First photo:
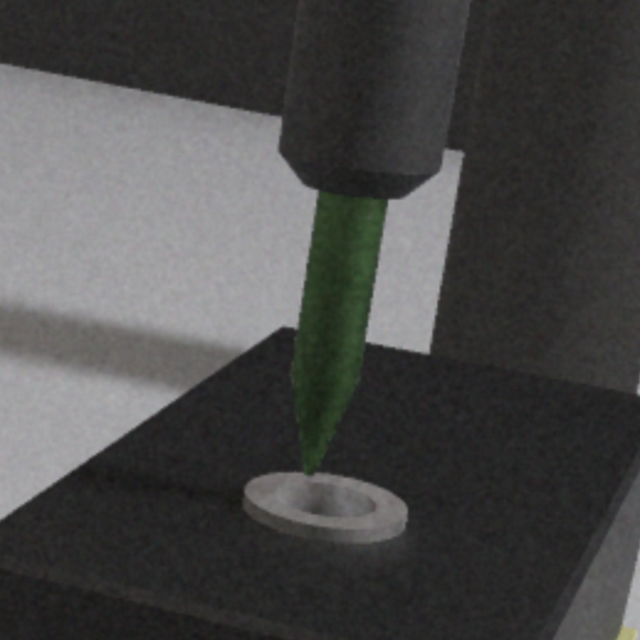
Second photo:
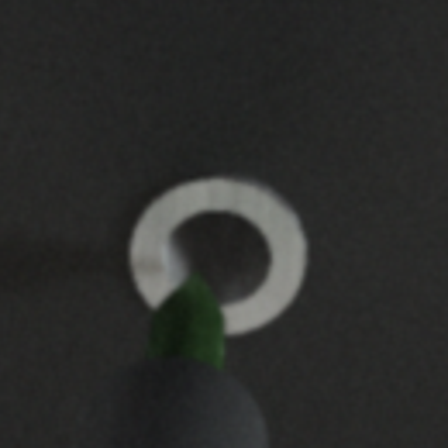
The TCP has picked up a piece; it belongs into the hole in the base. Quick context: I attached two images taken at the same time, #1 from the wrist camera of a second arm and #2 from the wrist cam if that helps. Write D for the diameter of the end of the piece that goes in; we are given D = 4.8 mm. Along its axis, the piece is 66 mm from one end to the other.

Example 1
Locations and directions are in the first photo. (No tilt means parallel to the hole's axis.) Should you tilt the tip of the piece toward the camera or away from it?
away
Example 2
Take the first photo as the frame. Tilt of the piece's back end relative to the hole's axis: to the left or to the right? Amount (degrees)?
0 degrees
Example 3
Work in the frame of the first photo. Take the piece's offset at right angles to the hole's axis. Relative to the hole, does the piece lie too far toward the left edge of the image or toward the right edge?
It lies too far toward the left edge.
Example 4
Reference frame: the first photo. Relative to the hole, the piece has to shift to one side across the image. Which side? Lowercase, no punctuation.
right
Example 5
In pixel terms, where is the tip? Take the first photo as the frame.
(309, 474)
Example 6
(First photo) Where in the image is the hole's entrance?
(325, 499)
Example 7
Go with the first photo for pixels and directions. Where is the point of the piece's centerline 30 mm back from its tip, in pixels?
(377, 42)
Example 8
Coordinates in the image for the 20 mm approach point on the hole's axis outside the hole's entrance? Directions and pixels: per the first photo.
(369, 223)
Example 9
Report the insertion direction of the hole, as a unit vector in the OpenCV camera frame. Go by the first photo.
[-0.09, 0.91, 0.41]
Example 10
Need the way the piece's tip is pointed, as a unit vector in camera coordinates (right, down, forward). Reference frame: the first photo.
[-0.10, 0.92, 0.37]
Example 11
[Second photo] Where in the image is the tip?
(195, 276)
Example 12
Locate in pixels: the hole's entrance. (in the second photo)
(217, 258)
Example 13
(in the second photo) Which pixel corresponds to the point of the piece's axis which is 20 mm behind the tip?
(174, 422)
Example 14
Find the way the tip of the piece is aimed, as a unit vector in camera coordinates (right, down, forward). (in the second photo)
[0.02, -0.35, 0.94]
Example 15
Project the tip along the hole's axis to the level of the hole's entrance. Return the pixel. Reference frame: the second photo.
(197, 264)
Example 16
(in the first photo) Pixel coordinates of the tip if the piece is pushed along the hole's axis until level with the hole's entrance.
(305, 497)
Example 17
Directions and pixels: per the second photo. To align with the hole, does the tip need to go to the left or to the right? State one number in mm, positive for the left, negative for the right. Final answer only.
-1.3
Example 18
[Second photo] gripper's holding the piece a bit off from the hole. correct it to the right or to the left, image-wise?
to the right
